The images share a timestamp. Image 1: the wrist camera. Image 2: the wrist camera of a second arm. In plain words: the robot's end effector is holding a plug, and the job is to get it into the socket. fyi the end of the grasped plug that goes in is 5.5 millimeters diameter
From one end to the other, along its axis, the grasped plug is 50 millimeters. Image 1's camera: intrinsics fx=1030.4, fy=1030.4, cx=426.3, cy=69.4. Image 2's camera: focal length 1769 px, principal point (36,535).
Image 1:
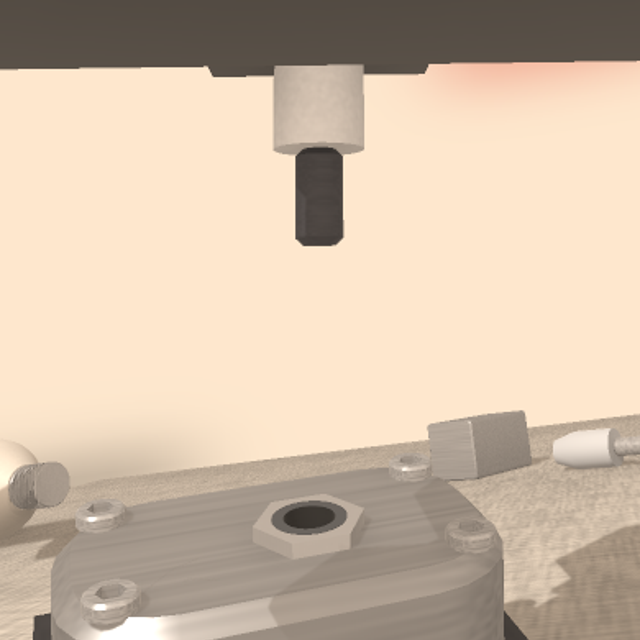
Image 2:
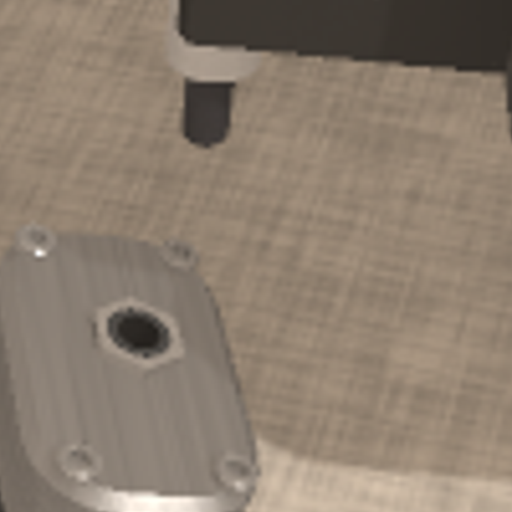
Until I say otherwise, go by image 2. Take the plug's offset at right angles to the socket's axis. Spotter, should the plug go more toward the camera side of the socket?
Yes
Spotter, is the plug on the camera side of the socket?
No
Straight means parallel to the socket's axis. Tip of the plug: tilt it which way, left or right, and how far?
14° to the left
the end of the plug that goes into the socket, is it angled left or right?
right
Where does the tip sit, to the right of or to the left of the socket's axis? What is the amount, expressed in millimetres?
Left, 2 mm
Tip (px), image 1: (319,245)
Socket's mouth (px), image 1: (309,517)
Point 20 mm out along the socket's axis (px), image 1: (307,339)
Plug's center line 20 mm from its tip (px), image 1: (318,74)
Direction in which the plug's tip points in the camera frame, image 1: [0.03, 0.97, -0.23]
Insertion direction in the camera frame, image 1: [0.01, 1.00, 0.01]
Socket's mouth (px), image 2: (138,332)
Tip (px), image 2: (204,137)
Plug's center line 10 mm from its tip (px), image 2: (212,62)
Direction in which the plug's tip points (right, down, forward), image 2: [-0.02, 0.65, 0.76]
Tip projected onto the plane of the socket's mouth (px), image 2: (127,321)
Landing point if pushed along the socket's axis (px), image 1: (322,510)
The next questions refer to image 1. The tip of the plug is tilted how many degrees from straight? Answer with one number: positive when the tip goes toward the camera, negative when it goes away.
+14°
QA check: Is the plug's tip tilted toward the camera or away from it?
The tip is tilted 14° toward the camera.
